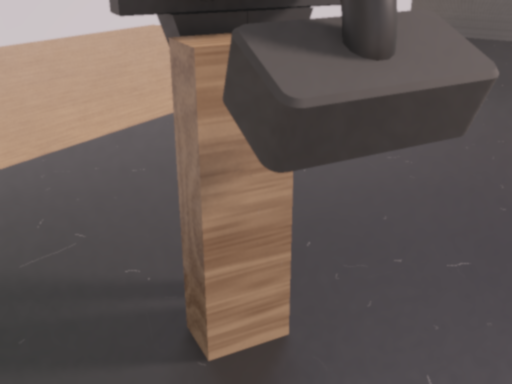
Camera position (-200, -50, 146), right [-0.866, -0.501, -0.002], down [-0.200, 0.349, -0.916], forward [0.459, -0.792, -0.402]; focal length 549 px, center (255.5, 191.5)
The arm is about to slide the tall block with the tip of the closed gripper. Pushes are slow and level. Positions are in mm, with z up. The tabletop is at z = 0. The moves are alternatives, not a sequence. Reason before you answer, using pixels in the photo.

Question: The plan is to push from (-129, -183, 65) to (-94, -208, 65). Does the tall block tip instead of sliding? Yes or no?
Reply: Center of mass: (234, 201)
Path: (272, 235) to (222, 186)
The push is 65 mm up, and the edge of the base is 12 mm past the center of mass.
Tipping takes table friction over about 0.2, and most tables have more.
Answer: Yes

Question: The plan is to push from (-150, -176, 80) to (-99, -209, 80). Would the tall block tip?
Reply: Center of mass: (234, 201)
Path: (326, 213) to (233, 148)
The push is 80 mm up, and the edge of the base is 12 mm past the center of mass.
Tipping takes table friction over about 0.1, and most tables have more.
Answer: Yes
